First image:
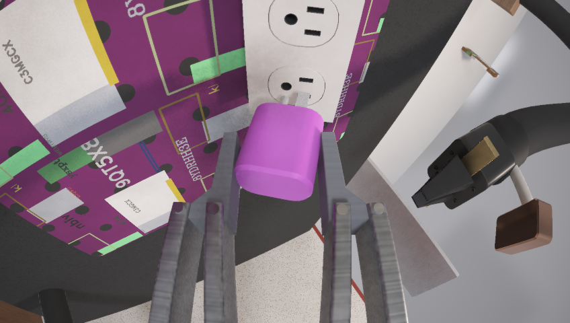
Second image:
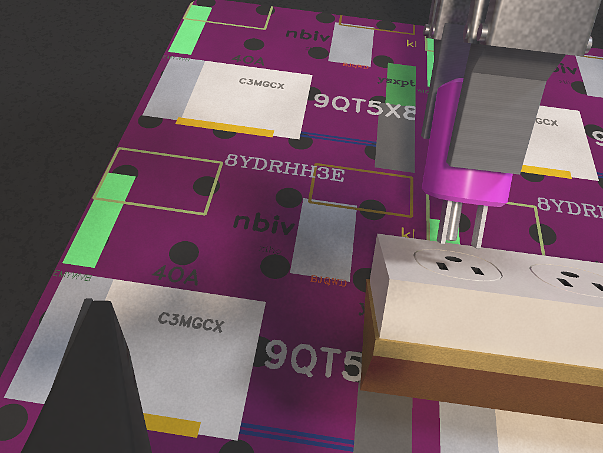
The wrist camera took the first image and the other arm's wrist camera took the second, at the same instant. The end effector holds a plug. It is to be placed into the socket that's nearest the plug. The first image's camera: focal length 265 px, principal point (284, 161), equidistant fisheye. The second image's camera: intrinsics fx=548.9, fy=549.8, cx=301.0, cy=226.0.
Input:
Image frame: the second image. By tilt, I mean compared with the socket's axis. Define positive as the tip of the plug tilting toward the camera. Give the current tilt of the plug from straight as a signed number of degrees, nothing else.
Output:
6.4

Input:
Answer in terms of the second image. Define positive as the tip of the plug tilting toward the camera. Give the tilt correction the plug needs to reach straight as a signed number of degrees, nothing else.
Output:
-6.4

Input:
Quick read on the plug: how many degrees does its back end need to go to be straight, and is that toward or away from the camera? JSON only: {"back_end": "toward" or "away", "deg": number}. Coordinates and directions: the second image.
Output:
{"back_end": "toward", "deg": 6.4}

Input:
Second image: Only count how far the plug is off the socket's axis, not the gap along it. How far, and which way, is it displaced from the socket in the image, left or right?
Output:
2 mm left

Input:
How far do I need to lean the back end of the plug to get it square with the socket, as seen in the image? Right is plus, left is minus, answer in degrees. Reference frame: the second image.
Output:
1.6°
